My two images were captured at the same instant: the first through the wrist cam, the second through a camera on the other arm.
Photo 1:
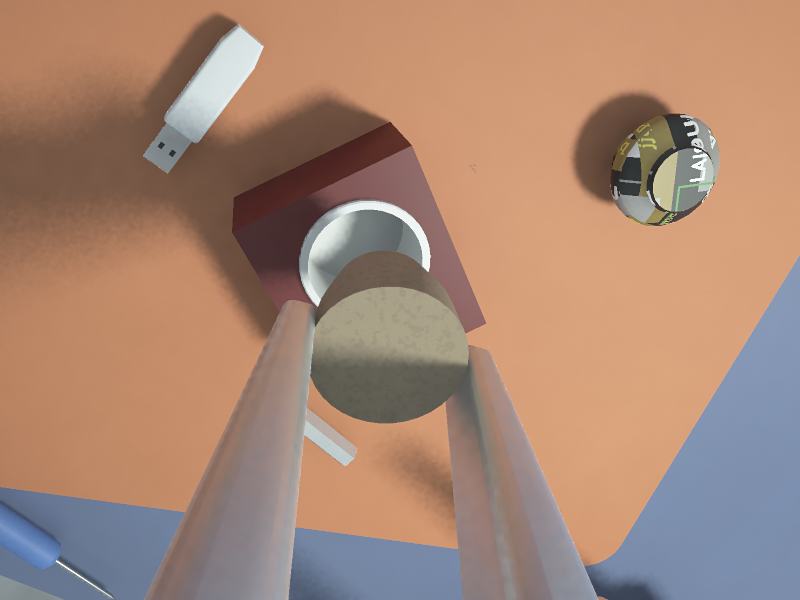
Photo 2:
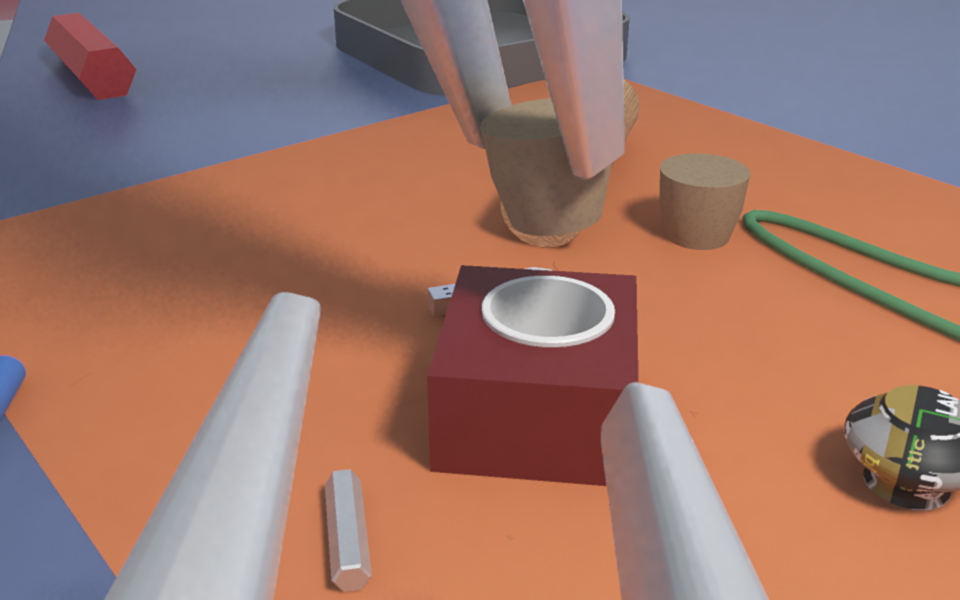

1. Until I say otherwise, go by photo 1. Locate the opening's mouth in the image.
[366, 264]

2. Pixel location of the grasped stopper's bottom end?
[382, 296]

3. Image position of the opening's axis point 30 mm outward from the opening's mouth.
[385, 313]

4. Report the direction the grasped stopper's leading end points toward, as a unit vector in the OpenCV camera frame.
[-0.05, -0.46, 0.89]

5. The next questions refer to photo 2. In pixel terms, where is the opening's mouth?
[548, 306]

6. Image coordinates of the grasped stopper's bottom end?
[556, 217]

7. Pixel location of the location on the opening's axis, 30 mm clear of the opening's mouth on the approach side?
[551, 207]

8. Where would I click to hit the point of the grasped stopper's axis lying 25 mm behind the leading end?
[546, 126]

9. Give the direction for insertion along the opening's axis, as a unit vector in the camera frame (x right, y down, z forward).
[0.00, 0.87, 0.49]

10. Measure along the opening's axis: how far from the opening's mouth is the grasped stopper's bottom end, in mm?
26.2 mm

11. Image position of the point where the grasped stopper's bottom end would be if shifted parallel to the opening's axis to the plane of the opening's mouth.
[552, 302]

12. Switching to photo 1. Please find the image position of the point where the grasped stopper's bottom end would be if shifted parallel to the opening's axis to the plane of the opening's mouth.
[366, 256]

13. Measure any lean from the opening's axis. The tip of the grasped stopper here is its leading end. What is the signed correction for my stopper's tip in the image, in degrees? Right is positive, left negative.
-8°

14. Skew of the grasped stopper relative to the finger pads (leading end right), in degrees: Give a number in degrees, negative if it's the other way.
2

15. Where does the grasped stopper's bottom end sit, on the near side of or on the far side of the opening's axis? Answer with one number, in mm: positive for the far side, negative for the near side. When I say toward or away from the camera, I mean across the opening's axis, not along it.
-2.5
